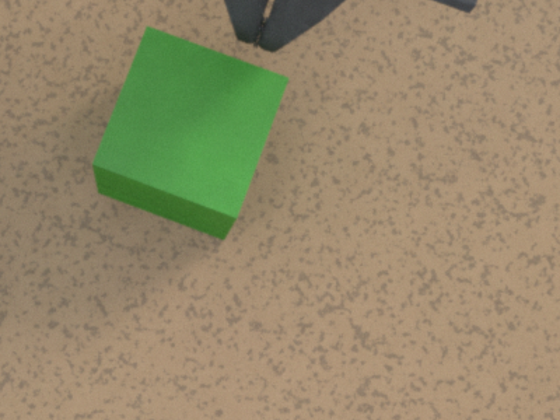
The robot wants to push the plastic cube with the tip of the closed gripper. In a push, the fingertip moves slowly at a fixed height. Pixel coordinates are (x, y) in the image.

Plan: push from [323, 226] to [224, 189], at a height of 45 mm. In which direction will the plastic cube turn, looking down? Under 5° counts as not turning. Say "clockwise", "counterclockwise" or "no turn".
clockwise
